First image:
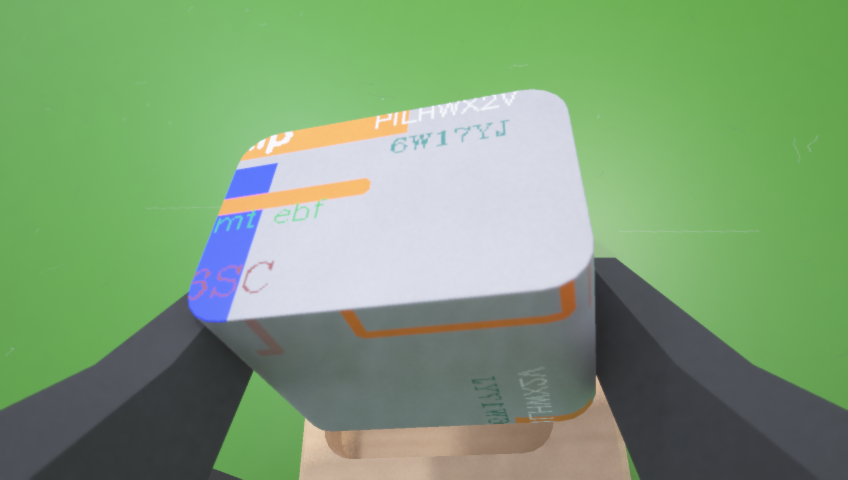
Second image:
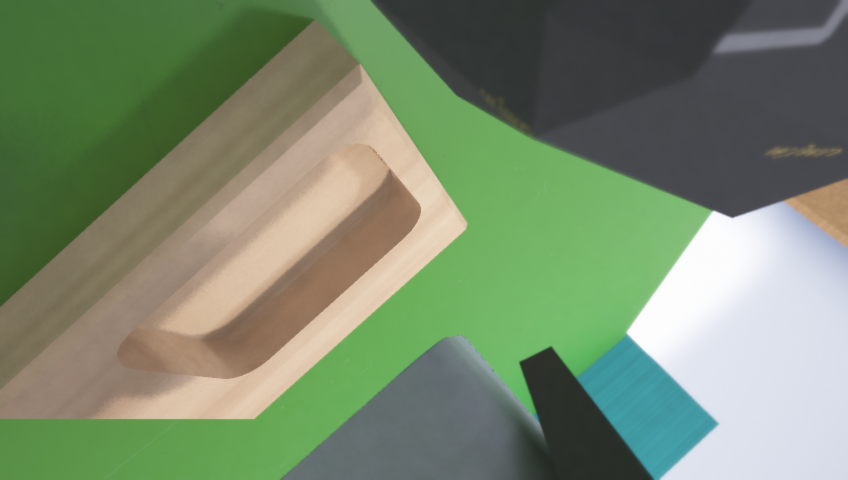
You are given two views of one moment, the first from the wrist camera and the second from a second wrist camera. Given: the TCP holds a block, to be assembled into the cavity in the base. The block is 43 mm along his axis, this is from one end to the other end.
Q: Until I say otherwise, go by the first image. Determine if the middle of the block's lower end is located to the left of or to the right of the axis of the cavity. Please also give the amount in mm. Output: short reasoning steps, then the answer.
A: Leading end at (443, 331), cavity at (432, 370)
Gap along the axis ≈ 33.0 mm
Pushed straight in, it lands at (471, 369)
Its miss has a component of 38.3 px to the right
Scale that way ≈ 3.6 px/mm
Offset = 38.3 / 3.6 = 10.6 mm
So: 10.6 mm right
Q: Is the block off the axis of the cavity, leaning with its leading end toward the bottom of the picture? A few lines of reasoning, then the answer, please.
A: Leading end at (443, 331)
30 mm back along its center line: (406, 246)
If it were straight, that would be at (404, 277)
The difference has a component of 31.8 px toward the top of the picture
At about 5.22 px/mm, that's 31.8 / 5.22 = 6.1 mm
Its tail end leans asin(6.1 / 30) = 12° that way, so its leading end points toward the bottom of the picture
So: yes
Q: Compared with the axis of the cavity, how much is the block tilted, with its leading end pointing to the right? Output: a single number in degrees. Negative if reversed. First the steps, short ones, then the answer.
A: Leading end at (443, 331)
30 mm back along its center line: (406, 246)
If it were straight, that would be at (404, 277)
The difference has a component of 0.7 px to the right
At about 5.59 px/mm, that's 0.7 / 5.59 = 0.1 mm
Its tail end leans asin(0.1 / 30) = 0° that way
So: 0
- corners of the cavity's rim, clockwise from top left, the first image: (334, 306), (538, 285), (557, 452), (321, 460)
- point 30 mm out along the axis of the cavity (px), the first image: (401, 338)
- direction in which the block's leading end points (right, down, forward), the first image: [0.25, 0.63, 0.74]
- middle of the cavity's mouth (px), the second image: (290, 277)
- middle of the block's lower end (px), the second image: (335, 442)
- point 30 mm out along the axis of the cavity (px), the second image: (369, 391)
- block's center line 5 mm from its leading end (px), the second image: (351, 464)
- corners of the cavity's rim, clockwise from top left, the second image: (95, 365), (356, 128), (429, 215), (244, 381)
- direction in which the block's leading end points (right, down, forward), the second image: [-0.64, -0.73, 0.23]
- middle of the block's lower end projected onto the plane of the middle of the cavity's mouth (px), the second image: (252, 310)
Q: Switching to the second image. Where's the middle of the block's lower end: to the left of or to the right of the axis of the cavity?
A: left
